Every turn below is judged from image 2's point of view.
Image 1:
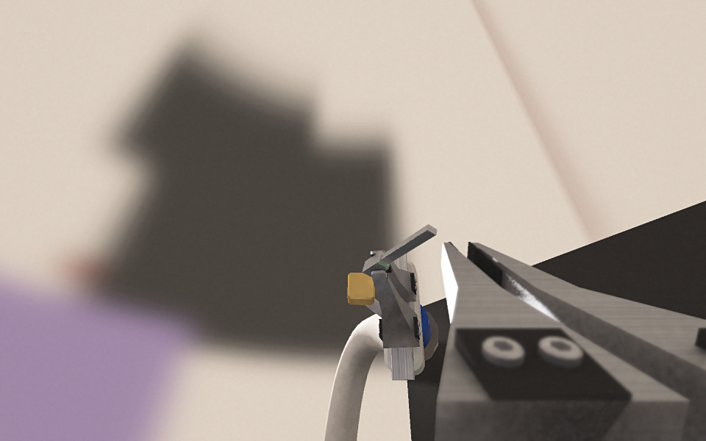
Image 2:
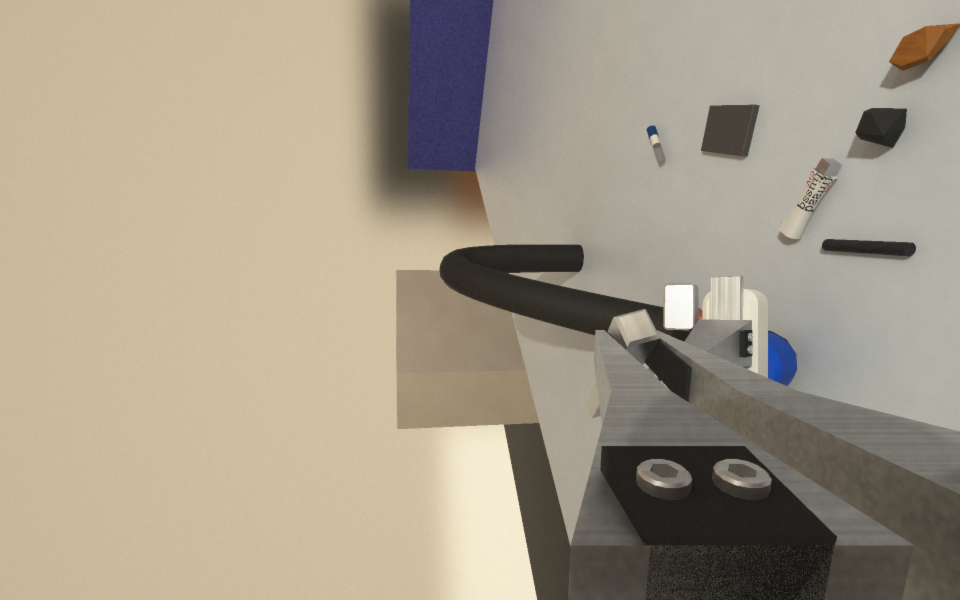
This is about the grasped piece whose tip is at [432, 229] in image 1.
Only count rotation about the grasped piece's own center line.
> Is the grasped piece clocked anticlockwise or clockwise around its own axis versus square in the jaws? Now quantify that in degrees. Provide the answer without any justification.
Anticlockwise, 15 deg
